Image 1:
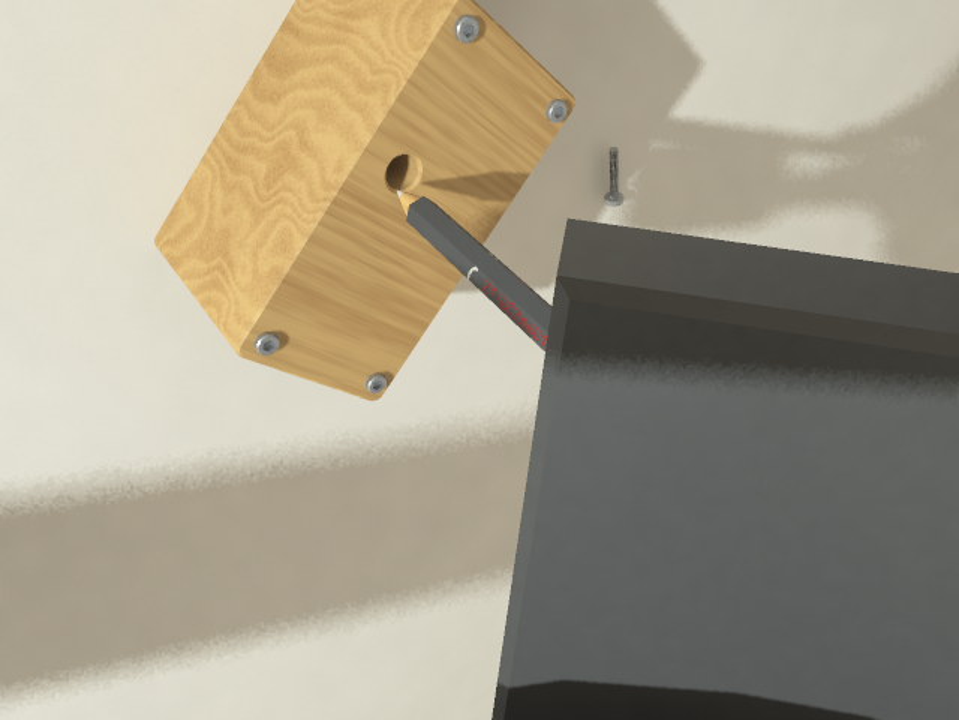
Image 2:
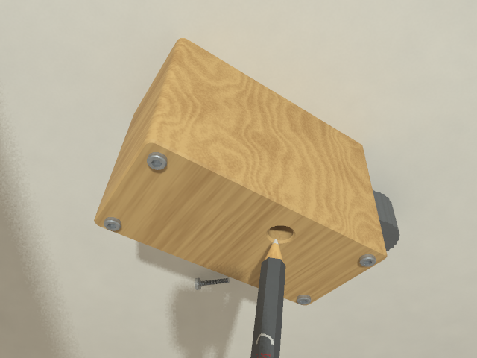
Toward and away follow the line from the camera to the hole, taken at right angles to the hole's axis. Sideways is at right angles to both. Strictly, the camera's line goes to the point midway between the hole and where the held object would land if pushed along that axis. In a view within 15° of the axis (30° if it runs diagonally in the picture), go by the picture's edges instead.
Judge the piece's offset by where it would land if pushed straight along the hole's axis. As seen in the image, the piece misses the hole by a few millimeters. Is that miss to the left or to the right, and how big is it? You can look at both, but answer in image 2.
To the left, 1.5 mm
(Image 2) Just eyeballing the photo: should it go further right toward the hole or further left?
It should go further right.
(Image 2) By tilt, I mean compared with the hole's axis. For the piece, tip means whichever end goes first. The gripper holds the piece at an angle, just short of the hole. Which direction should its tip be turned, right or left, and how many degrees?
Left, 5 degrees
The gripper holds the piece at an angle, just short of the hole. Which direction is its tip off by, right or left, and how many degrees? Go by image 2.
Right, 5 degrees
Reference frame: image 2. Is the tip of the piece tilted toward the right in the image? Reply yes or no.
yes
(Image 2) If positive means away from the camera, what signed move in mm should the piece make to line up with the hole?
+4.0 mm
